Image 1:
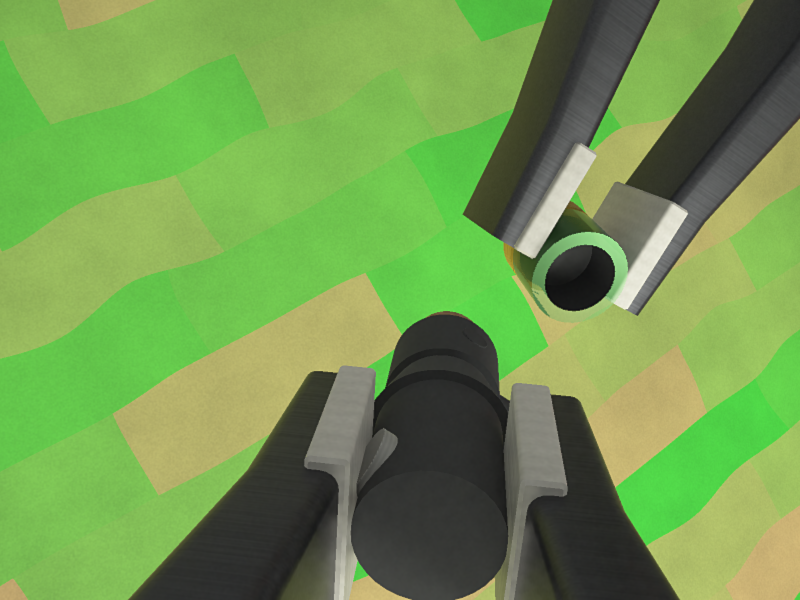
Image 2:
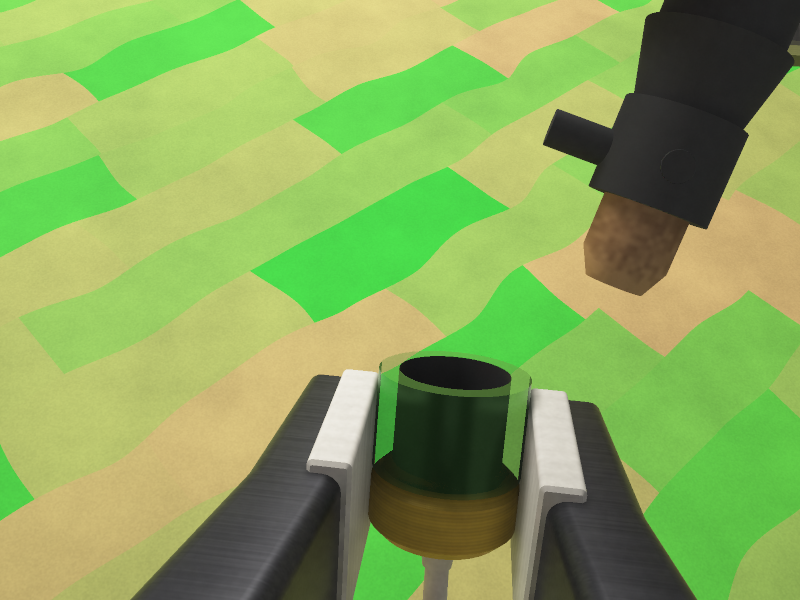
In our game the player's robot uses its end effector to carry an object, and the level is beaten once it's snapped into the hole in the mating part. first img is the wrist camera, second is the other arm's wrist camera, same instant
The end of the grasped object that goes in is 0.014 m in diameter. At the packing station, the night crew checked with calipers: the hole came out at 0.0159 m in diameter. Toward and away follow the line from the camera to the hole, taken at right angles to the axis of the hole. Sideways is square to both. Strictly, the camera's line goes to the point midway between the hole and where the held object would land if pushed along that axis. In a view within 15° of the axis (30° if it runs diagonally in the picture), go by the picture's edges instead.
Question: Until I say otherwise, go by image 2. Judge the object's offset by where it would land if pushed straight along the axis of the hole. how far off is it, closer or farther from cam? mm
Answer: farther, 23.3 mm
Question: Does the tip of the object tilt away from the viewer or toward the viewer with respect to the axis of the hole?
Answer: toward
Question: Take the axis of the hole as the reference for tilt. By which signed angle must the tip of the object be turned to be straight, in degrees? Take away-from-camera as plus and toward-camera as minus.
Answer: +4°
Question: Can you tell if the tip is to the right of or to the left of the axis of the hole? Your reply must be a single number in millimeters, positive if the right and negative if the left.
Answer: 21.9
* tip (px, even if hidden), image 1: (447, 335)
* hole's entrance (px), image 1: (580, 278)
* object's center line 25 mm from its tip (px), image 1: (442, 392)
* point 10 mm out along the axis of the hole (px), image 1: (597, 299)
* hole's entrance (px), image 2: (455, 371)
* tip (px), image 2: (613, 284)
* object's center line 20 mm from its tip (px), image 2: (663, 167)
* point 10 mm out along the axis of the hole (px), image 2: (461, 303)
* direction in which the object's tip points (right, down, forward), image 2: [-0.35, 0.92, 0.18]
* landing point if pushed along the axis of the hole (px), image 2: (604, 350)
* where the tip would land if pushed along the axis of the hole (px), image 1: (436, 310)
